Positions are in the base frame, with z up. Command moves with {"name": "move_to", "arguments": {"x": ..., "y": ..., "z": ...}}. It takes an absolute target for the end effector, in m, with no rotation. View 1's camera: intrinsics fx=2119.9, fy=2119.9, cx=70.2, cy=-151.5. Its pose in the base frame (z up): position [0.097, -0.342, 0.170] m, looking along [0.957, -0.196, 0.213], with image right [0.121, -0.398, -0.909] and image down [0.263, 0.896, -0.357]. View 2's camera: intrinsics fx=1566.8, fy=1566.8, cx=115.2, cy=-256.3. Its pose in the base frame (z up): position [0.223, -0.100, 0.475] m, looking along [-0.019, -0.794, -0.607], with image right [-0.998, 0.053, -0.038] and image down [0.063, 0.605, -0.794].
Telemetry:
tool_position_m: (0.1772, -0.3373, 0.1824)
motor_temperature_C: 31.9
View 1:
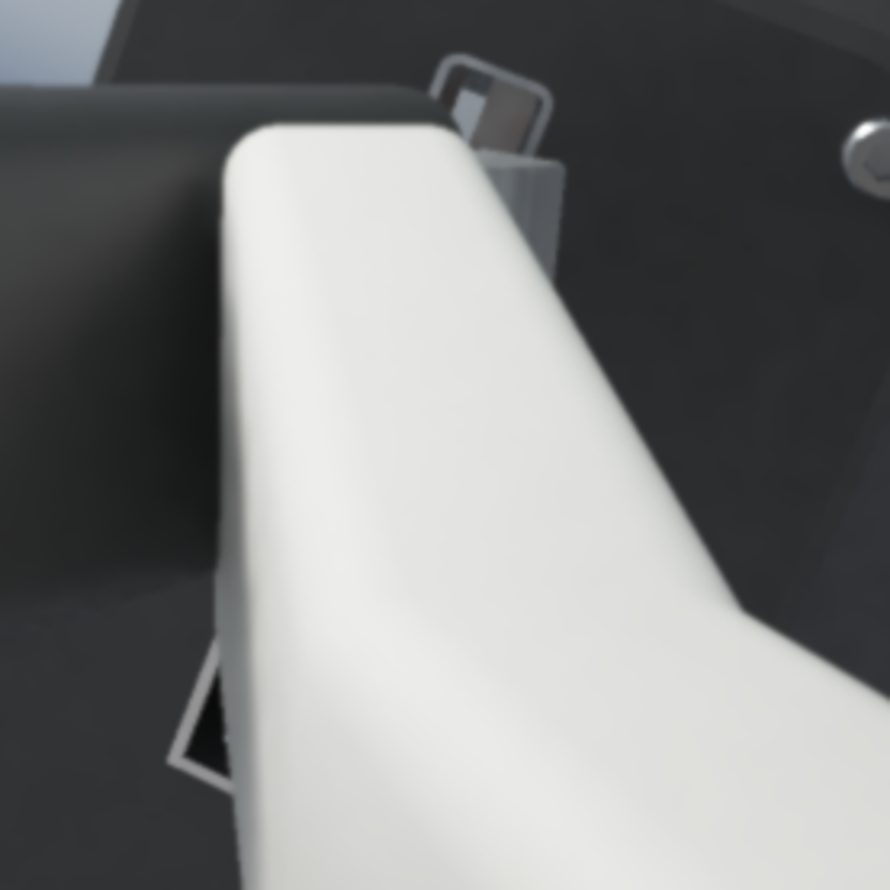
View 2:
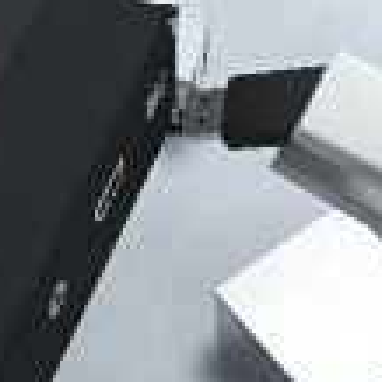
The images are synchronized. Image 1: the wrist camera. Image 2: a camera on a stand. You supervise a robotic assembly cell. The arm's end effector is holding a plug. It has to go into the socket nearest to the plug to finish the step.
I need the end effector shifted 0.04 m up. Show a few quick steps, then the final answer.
Now at (0.1772, -0.3373, 0.1824)
Move by (0.0000, 0.0000, 0.0400)
x: 0.1772 + 0.0000 = 0.1772
y: -0.3373 + 0.0000 = -0.3373
z: 0.1824 + 0.0400 = 0.2224
Answer: {"name": "move_to", "arguments": {"x": 0.1772, "y": -0.3373, "z": 0.2224}}
